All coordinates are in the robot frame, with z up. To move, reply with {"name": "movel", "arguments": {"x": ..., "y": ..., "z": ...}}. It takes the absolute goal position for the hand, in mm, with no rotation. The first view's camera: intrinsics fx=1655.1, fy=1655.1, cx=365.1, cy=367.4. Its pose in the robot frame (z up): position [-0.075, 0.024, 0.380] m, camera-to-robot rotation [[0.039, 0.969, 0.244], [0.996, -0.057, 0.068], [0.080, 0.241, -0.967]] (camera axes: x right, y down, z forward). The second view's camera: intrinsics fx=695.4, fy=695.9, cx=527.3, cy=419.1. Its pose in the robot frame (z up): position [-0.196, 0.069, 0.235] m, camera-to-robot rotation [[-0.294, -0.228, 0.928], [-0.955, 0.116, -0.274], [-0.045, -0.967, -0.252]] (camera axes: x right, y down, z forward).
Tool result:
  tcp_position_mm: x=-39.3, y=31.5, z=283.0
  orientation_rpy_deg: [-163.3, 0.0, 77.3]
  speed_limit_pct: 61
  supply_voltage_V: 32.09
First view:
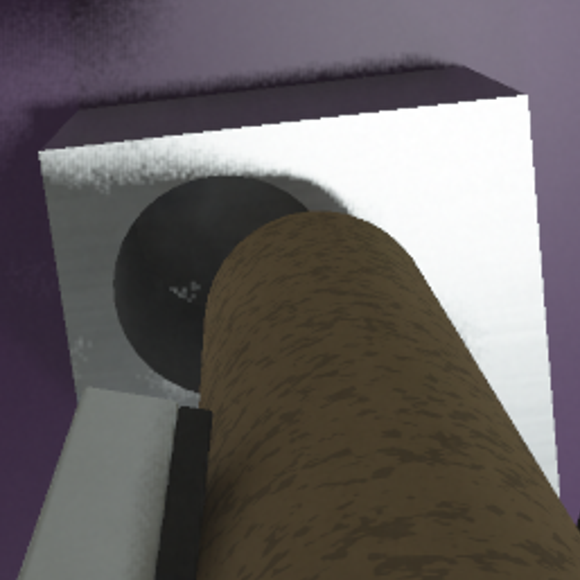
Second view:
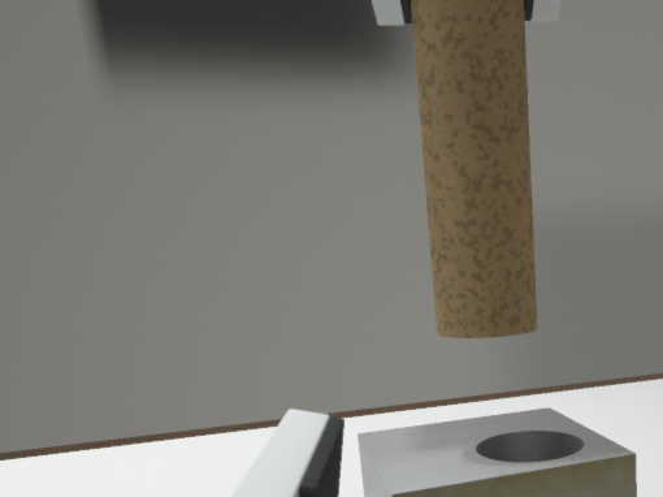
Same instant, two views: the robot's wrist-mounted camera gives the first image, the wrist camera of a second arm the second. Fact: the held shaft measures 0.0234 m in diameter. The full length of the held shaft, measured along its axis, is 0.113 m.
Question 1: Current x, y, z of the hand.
x=-39.3, y=31.5, z=283.0
